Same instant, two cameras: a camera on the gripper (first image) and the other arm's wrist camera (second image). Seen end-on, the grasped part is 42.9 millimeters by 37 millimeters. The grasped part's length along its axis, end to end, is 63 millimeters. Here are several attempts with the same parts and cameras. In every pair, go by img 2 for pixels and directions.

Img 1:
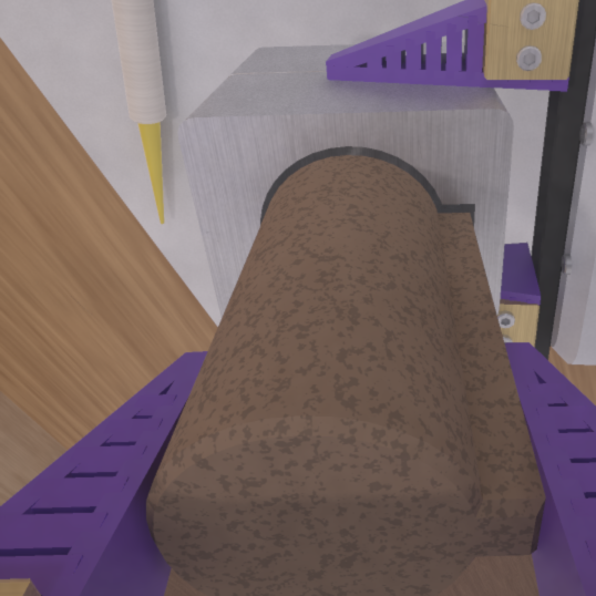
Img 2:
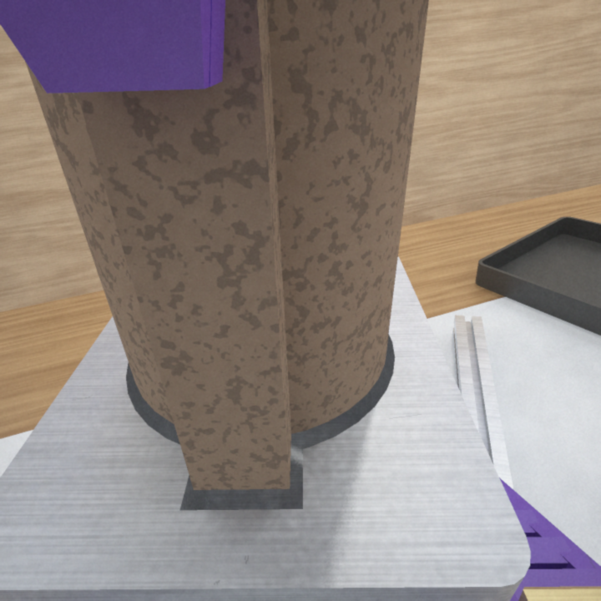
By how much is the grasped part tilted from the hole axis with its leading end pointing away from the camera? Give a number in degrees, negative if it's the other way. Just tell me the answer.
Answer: 0

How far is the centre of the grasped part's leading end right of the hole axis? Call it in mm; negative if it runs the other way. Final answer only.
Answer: 0

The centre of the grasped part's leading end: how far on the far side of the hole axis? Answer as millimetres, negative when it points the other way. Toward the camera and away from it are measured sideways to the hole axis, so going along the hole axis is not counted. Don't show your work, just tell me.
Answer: 0

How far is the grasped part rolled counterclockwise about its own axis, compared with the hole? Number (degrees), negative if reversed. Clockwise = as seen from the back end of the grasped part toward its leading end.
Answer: 0
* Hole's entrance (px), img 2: (262, 344)

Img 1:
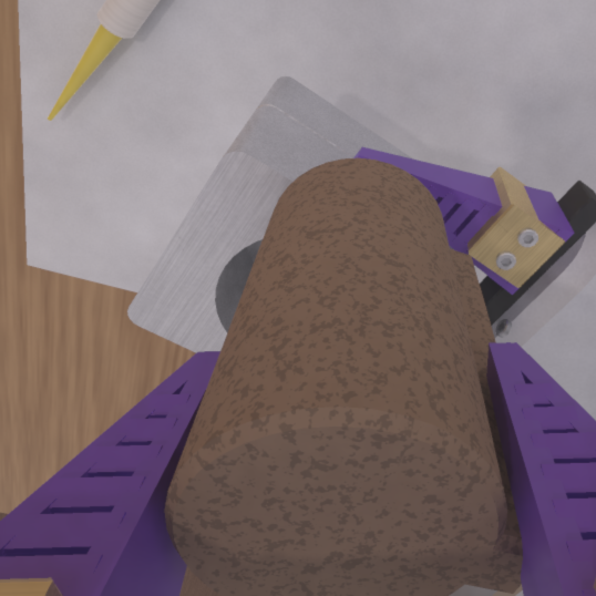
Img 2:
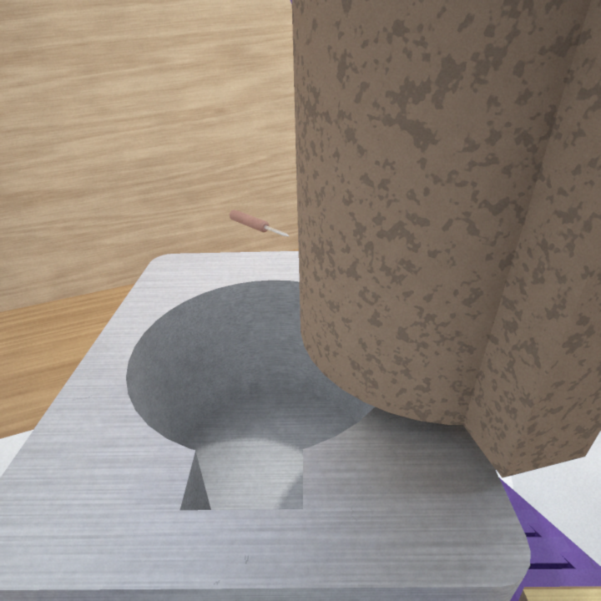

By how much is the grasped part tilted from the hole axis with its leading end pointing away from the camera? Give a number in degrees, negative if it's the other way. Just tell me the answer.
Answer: 0

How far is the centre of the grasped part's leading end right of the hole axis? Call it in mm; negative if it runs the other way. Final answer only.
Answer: 24

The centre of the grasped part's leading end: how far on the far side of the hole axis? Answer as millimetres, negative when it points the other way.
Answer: 3

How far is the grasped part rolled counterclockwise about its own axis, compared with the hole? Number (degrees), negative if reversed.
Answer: 14
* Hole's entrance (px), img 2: (262, 344)

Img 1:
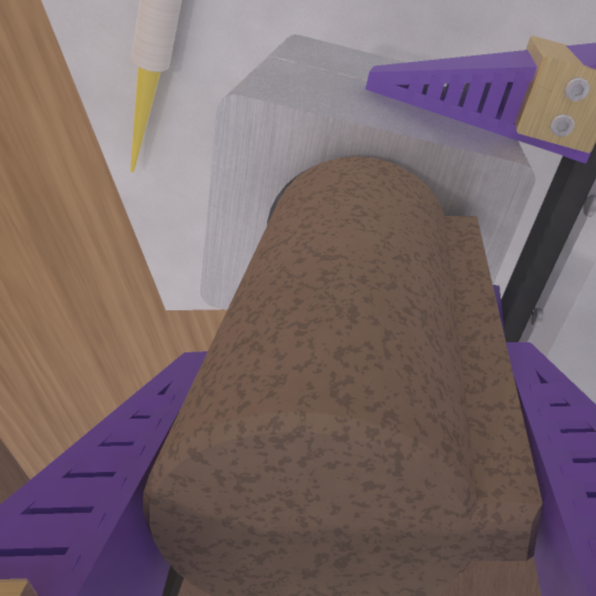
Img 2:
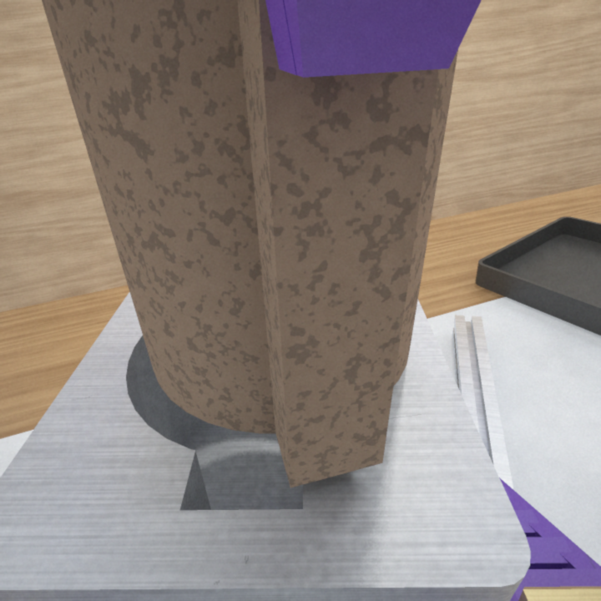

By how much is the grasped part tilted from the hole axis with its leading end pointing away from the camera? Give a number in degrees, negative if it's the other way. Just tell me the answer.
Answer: 0

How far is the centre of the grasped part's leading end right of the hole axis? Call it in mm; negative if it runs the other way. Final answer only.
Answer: 3

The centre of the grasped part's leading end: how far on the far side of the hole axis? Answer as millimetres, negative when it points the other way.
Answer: -1

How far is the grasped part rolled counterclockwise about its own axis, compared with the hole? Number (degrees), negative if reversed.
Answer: 16
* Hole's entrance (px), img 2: (262, 344)

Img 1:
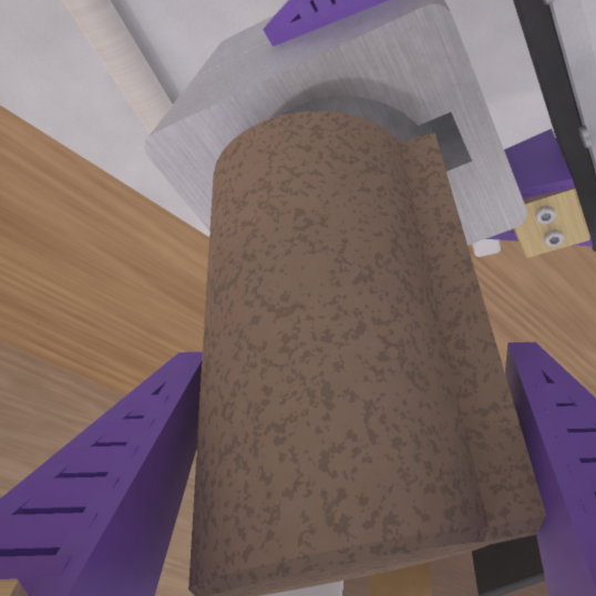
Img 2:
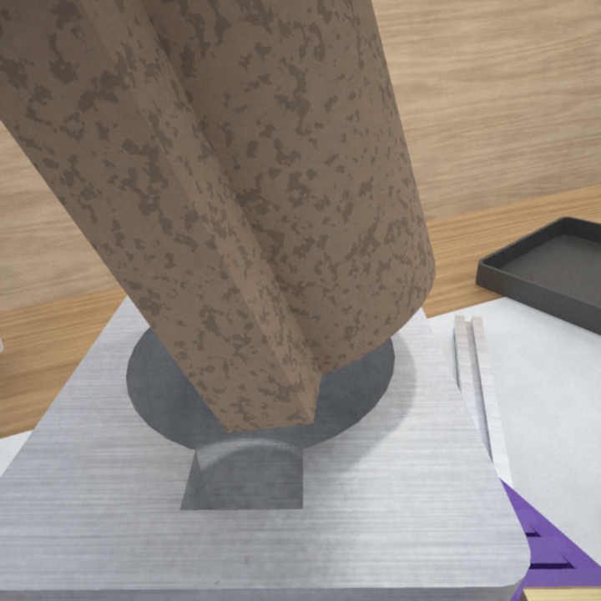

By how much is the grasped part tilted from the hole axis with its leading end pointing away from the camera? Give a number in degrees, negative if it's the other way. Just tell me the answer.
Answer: -3

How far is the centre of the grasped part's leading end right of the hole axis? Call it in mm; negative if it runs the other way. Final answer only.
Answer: 8

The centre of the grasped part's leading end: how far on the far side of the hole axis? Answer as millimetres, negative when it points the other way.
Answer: 2

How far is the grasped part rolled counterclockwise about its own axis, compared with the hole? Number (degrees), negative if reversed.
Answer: -10
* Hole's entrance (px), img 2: (262, 344)
